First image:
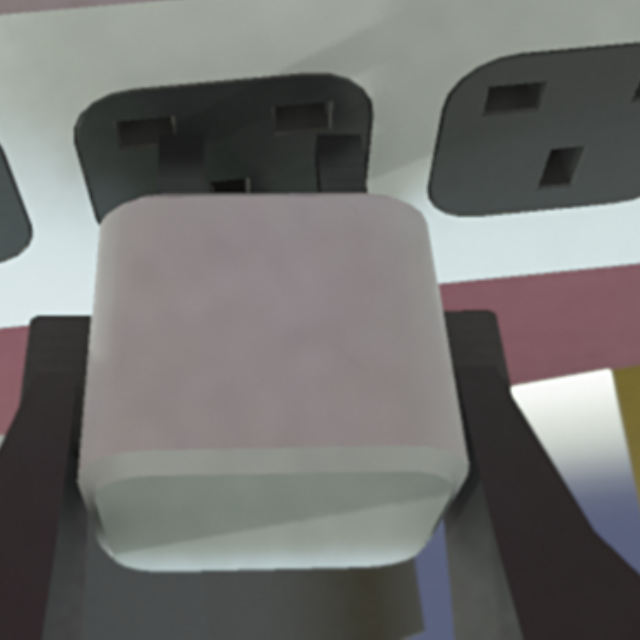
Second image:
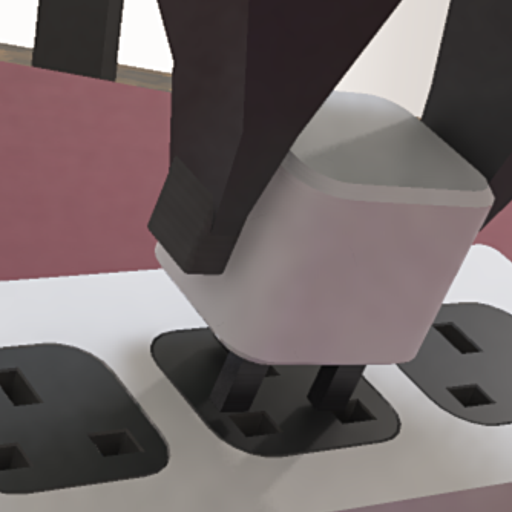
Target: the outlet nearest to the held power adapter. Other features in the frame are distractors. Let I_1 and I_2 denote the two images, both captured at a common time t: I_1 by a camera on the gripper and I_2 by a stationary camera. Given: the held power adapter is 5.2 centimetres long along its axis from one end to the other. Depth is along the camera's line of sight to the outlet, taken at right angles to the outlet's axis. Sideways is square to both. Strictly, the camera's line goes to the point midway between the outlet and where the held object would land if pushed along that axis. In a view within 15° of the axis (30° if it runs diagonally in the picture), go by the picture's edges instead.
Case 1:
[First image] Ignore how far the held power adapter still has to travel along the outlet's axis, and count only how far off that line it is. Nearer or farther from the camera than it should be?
farther
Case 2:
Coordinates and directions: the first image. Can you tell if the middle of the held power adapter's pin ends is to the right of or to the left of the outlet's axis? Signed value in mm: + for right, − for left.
4.2
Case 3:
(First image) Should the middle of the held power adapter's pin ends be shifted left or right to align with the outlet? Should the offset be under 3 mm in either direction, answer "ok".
Left
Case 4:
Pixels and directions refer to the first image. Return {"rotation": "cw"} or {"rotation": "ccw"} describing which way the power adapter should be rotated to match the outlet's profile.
{"rotation": "ccw"}
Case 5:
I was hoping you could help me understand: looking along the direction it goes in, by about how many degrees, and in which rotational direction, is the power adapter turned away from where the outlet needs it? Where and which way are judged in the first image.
3° clockwise
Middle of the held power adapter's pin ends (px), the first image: [258, 183]
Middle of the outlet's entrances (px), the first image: [228, 169]
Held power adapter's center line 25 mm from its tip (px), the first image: [263, 328]
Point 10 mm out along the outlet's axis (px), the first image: [233, 223]
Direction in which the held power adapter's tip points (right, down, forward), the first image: [-0.03, -0.81, 0.58]
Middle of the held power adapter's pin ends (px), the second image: [250, 373]
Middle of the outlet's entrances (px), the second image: [274, 384]
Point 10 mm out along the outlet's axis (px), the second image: [291, 342]
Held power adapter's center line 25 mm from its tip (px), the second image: [300, 263]
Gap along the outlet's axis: 1.1 mm
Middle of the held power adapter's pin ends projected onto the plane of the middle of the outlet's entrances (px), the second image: [248, 378]
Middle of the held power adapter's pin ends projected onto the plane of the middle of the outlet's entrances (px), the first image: [257, 177]
